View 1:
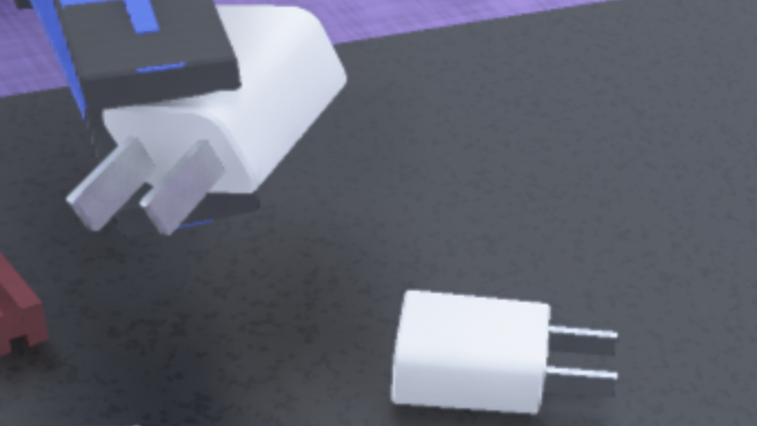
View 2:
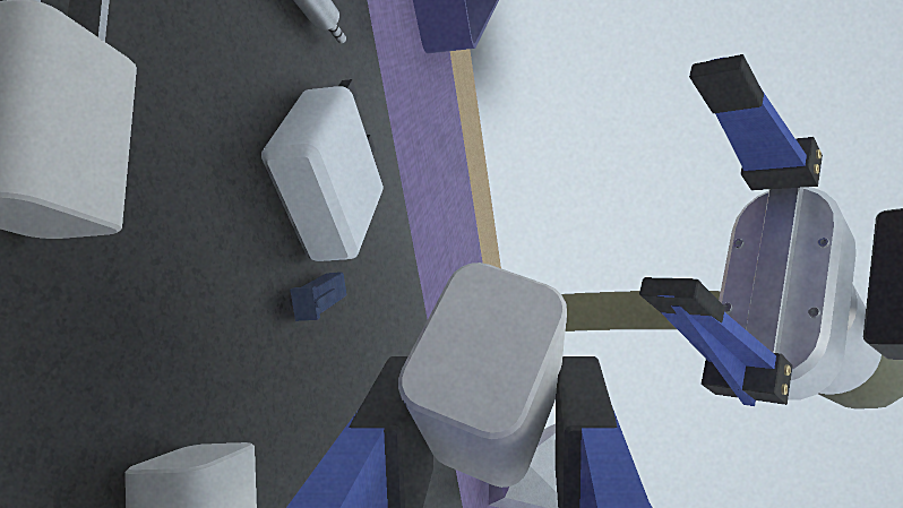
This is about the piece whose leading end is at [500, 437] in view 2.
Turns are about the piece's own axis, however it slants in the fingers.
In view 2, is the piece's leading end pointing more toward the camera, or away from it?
Away
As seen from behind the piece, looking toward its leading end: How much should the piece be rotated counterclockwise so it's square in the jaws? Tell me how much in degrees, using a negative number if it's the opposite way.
22
